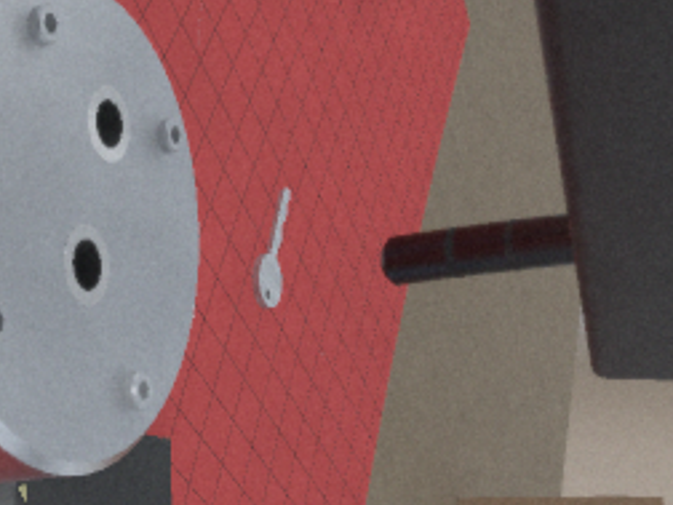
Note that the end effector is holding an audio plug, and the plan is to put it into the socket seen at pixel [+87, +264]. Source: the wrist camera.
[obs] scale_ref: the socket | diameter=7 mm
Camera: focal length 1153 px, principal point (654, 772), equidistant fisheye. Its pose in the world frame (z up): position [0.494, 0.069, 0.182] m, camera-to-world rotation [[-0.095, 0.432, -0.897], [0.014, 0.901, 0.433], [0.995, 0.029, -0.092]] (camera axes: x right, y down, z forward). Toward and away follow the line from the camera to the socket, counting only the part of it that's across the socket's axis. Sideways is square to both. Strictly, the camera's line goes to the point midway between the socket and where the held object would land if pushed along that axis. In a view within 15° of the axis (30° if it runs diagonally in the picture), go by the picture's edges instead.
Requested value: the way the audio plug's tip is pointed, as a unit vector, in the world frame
[-0.13, 0.06, -0.99]

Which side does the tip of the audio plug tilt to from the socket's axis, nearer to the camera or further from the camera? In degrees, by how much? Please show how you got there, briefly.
If it were straight, the audio plug would be seen about 72° from end-on
It's seen about 65° from end-on
Its back end leans 72 - 65 = 7° nearer to the camera, so its tip points further from the camera
Answer: 7° further

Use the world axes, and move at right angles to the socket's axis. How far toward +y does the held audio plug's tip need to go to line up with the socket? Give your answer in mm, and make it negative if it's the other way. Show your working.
Move toward the bottom of the picture ≈ -4.5 mm, along [-0.02, 1.00, 0.00]
Move further from the camera ≈ -8.6 mm, along [-1.00, -0.02, 0.00]
y: -4.5 × 1.0 + -8.6 × -0.02 = -4.3 mm
Answer: -4.3

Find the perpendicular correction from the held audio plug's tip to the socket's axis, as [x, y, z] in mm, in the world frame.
[8.7, -4.3, 0.0]

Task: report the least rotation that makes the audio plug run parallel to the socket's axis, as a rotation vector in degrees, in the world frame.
[-4, -7, 0]

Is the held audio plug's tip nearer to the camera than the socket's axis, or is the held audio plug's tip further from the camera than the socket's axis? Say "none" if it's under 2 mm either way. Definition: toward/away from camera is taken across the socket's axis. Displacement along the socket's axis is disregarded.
further

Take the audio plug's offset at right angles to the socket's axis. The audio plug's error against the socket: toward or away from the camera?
Away

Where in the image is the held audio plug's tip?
(388, 262)

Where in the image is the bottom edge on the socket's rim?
(89, 291)

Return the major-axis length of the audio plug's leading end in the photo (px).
35

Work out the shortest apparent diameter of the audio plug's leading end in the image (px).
15

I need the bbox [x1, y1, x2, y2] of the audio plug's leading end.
[380, 244, 396, 279]

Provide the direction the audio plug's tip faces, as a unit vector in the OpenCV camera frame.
[-0.97, -0.03, 0.23]

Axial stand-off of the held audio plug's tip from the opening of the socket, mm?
38.2 mm

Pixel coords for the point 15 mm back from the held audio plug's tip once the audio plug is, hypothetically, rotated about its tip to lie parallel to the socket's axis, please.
(506, 254)

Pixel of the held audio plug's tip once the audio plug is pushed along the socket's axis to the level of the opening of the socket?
(123, 292)

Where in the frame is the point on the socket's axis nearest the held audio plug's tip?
(363, 227)
